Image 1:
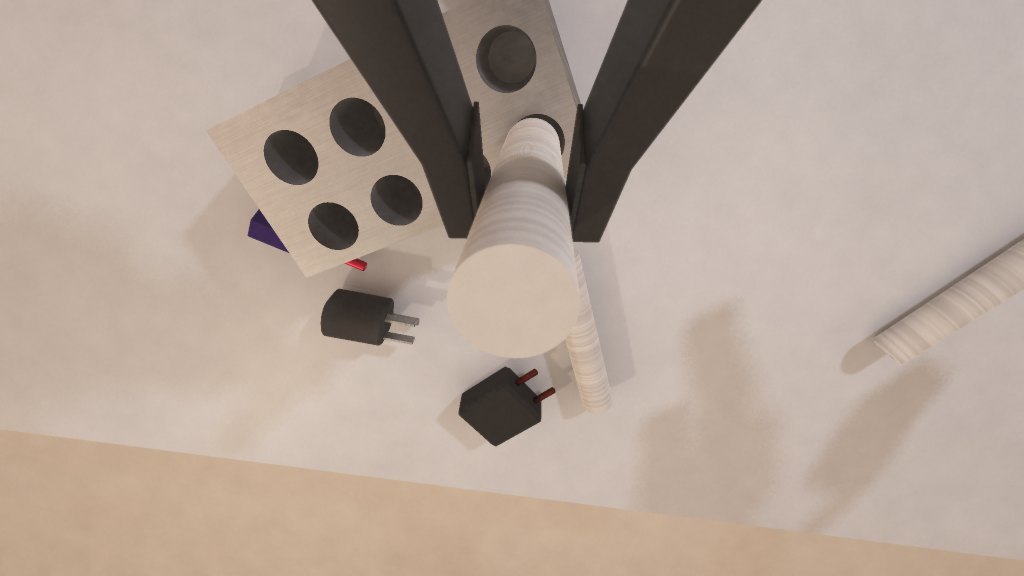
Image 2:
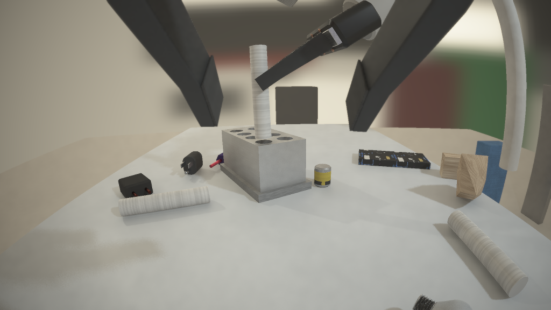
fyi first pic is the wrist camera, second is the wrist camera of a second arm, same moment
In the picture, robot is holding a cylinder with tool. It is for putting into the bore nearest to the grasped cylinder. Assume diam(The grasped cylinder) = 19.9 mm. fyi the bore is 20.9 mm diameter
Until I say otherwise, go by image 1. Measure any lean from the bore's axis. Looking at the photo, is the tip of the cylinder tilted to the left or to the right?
To the right.
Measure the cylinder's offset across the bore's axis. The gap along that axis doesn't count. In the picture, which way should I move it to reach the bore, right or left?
right
